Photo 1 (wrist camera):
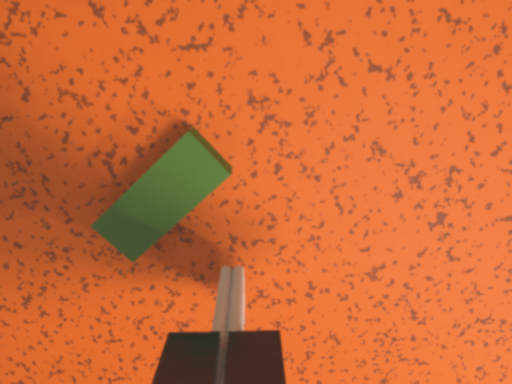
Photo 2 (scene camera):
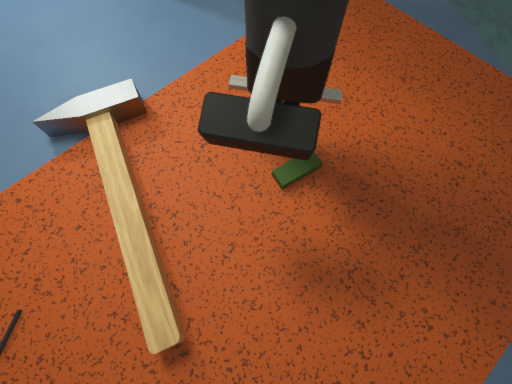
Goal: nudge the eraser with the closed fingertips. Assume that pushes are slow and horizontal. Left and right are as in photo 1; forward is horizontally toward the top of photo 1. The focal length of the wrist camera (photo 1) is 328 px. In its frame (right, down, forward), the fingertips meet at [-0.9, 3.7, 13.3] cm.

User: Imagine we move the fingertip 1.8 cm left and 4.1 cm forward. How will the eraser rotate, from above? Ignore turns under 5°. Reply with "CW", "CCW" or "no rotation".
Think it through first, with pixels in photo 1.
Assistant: The push goes from [233, 284] to [181, 188].
In photo 1, it goes mostly up.
The center of mass is at [162, 196].
The push's line passes right of the center of mass.
Pushing up, right of the center of mass, turns it counterclockwise.
Answer: CCW
